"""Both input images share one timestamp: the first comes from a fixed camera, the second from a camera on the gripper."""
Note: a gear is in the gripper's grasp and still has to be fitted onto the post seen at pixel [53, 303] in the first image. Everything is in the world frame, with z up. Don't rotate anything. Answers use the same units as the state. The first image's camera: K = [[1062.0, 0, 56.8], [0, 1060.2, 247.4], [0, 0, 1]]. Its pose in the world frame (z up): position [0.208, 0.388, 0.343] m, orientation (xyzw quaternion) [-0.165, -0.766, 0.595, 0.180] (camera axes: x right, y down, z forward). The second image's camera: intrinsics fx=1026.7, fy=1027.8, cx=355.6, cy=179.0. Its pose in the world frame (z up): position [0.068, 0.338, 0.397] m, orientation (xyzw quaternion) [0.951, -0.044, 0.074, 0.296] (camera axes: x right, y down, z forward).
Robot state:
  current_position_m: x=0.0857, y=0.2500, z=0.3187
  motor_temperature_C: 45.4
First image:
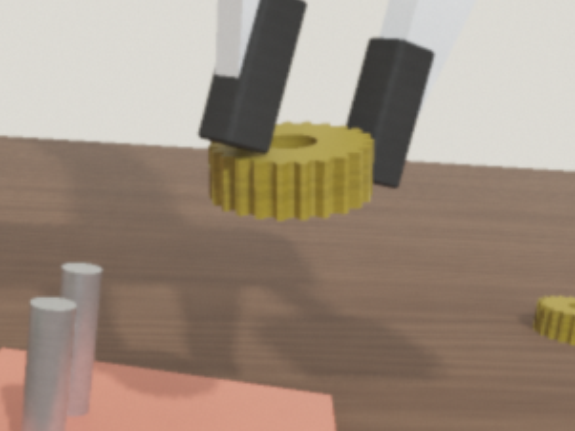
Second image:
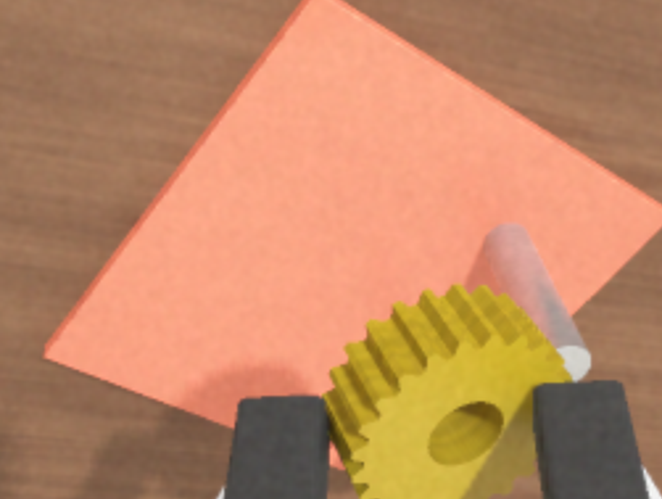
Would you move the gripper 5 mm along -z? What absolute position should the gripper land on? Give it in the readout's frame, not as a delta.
x=0.0857, y=0.2500, z=0.3137
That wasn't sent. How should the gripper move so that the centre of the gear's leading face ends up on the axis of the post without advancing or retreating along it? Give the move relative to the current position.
x=0.0278, y=-0.0298, z=0.0000
